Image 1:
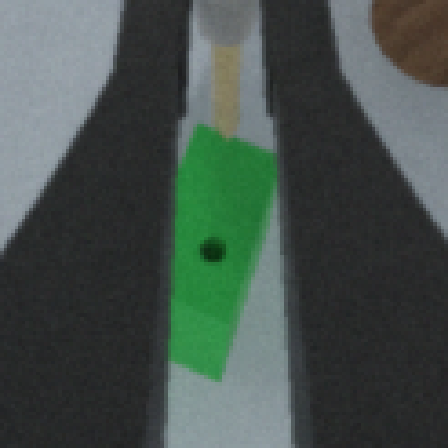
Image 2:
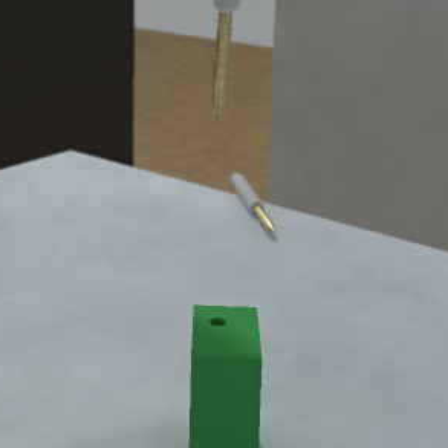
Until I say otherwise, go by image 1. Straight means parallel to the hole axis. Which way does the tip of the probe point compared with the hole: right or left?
Right

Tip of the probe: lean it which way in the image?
Left

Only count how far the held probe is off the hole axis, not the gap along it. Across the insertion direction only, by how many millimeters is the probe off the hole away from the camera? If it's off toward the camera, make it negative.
-6 mm
